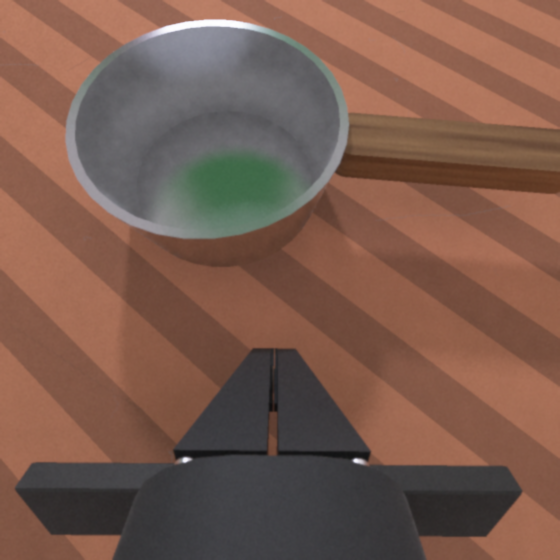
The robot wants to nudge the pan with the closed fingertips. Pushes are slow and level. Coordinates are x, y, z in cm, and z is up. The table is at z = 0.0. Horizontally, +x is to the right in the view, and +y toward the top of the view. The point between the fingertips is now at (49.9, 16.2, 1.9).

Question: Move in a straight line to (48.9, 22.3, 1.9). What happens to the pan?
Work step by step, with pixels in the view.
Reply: The push goes from (274, 351) to (251, 211).
In the view, it goes mostly up.
The center of mass is at (239, 161).
The push's line passes through the center of mass.
Pushing up, through the center of mass, slides it with almost no turn.
Answer: It slides along with almost no turn.
